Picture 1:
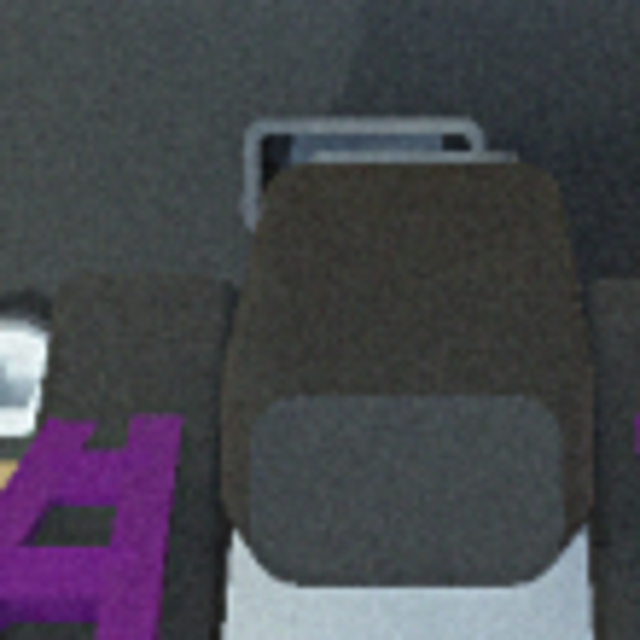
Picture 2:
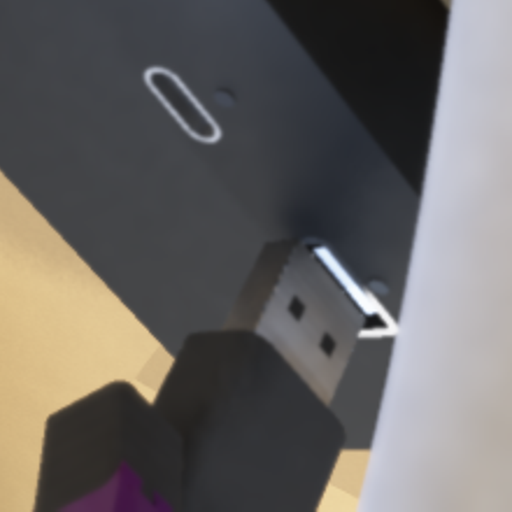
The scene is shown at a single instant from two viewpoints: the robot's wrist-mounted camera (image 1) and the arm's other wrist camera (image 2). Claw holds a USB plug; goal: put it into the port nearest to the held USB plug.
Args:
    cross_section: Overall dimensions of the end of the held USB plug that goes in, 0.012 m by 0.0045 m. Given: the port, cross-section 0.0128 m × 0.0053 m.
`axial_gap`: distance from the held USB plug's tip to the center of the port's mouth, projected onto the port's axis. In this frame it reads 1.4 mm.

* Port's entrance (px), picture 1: x=364, y=177
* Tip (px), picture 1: x=413, y=189
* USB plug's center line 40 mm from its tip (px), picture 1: x=407, y=444
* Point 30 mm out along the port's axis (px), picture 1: x=348, y=349
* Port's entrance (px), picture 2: x=336, y=288
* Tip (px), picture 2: x=316, y=279
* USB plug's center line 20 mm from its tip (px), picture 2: x=233, y=460
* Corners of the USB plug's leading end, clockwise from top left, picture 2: x=264, y=240, x=299, y=236, x=367, y=318, x=332, y=320
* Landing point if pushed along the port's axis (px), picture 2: x=321, y=268
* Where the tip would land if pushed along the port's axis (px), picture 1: x=413, y=182
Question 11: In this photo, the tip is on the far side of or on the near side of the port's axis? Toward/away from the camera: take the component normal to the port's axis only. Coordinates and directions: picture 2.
Near side
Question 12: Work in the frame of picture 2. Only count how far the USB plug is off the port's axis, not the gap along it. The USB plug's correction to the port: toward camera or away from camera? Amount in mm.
Away from camera, 2.2 mm.
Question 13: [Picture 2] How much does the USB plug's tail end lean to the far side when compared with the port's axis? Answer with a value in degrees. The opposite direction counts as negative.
0
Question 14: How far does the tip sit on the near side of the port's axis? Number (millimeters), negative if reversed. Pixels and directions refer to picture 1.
-0.1
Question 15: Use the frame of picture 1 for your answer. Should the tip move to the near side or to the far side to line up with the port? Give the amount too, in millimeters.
Near side, 0.1 mm
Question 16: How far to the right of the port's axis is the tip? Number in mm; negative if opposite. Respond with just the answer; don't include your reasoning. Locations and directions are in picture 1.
3.0
